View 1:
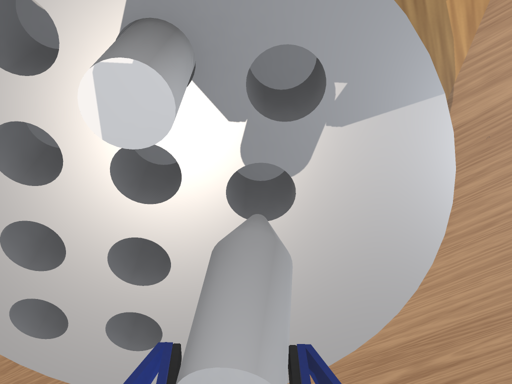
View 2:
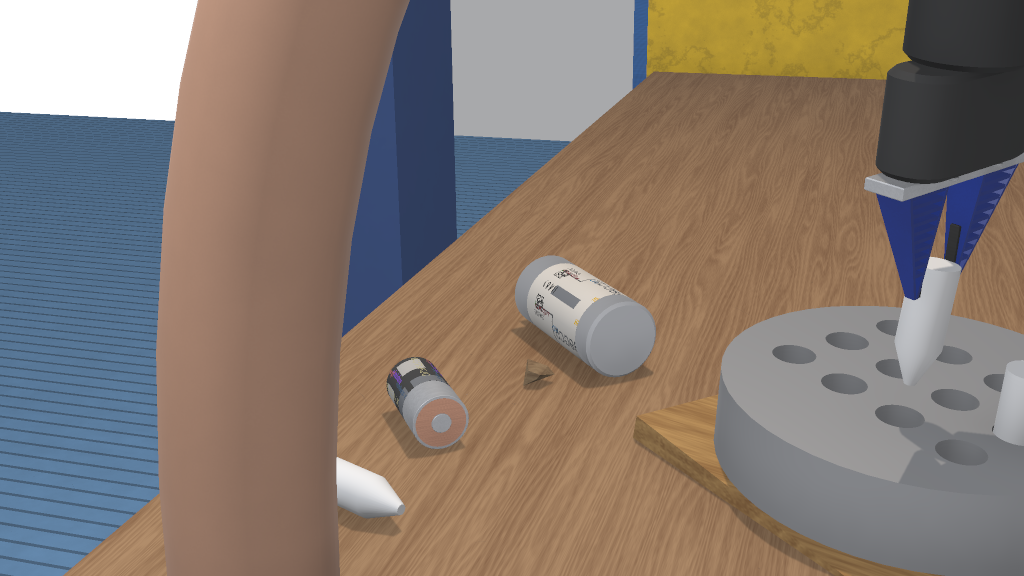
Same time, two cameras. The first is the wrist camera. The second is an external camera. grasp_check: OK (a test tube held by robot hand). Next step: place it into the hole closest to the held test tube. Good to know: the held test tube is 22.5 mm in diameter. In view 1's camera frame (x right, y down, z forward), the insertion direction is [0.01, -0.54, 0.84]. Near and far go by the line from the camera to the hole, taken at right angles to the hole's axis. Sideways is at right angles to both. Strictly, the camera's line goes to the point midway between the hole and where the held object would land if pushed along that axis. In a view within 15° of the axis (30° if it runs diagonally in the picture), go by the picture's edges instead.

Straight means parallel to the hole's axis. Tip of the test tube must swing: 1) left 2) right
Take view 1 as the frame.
1

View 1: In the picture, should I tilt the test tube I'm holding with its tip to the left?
Yes

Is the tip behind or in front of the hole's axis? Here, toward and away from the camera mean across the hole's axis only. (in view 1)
in front

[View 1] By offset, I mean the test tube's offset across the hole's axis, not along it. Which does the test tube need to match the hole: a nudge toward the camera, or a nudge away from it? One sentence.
It needs a nudge away from the camera.

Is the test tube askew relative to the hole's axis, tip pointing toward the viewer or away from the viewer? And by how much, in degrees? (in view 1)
away, 0.4°

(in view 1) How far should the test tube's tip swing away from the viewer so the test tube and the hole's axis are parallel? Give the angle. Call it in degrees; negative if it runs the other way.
-0.4
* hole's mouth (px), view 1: (260, 193)
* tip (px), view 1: (258, 221)
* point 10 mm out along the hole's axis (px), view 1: (260, 210)
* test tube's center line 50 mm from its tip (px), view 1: (237, 353)
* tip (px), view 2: (909, 383)
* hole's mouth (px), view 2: (899, 416)
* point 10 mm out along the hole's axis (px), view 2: (902, 398)
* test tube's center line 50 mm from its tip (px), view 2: (931, 288)
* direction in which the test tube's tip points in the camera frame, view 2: [-0.10, 0.94, 0.34]
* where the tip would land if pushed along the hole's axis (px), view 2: (903, 416)
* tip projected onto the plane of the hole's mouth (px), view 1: (258, 189)
